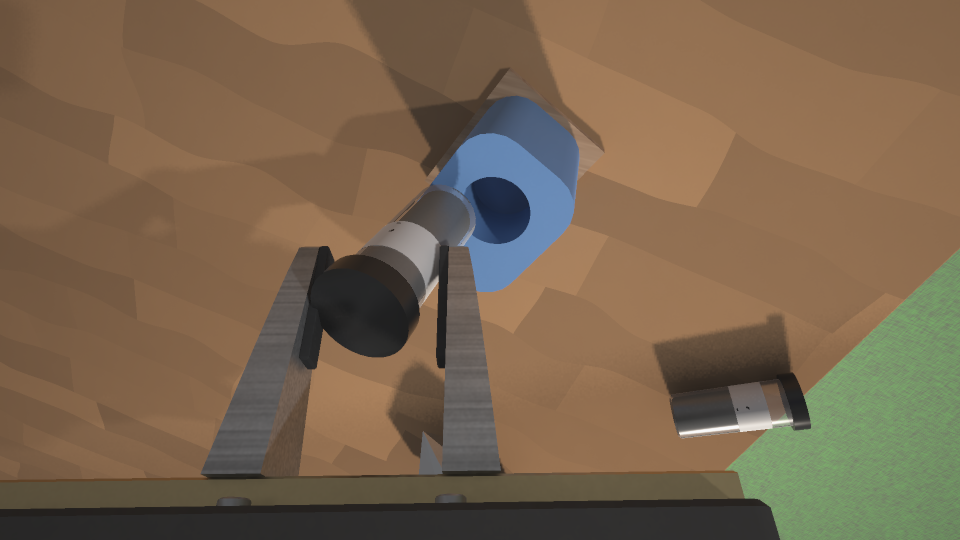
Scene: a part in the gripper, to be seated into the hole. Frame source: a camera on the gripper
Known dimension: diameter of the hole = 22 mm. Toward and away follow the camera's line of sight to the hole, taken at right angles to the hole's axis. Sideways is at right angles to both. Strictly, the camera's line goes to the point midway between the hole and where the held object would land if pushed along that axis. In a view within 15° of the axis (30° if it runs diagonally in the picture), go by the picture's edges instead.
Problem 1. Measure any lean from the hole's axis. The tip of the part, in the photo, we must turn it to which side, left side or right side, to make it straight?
left

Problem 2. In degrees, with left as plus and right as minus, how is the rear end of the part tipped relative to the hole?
+5°

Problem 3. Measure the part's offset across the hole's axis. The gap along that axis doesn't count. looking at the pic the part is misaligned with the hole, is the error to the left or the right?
to the left

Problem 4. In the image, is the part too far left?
Yes

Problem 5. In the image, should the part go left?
No

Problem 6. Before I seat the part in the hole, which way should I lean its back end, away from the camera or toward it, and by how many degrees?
Toward the camera, by 4 degrees.
